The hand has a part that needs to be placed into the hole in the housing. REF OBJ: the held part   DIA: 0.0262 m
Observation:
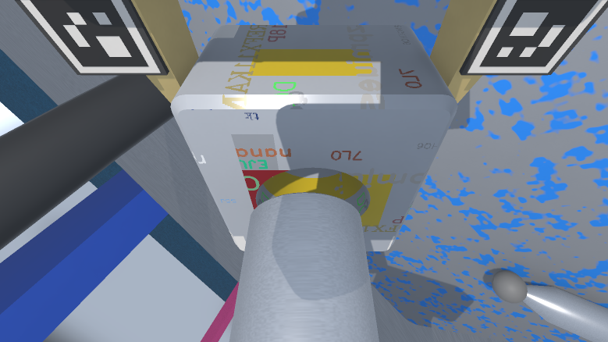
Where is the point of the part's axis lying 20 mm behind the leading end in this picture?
(304, 321)
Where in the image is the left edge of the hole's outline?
(256, 202)
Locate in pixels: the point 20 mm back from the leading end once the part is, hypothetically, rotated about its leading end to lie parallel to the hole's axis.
(303, 321)
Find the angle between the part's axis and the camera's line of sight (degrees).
63°
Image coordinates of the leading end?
(305, 221)
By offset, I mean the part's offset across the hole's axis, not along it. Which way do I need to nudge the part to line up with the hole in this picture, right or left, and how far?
Right, 1.8 mm
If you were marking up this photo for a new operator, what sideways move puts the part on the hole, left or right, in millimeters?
Right, 1.8 mm
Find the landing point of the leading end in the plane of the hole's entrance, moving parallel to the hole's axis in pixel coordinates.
(306, 198)
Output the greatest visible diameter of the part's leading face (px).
106 px
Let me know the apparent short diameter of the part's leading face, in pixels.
51 px
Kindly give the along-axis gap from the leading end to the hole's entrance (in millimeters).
6.5 mm
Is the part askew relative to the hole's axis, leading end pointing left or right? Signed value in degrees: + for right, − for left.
-1
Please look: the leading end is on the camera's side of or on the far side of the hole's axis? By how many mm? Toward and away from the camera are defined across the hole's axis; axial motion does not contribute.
camera's side, 2.4 mm
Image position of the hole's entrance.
(313, 203)
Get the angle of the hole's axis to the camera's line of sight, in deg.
59°
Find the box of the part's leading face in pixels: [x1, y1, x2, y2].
[252, 192, 358, 244]
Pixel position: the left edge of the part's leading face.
(252, 221)
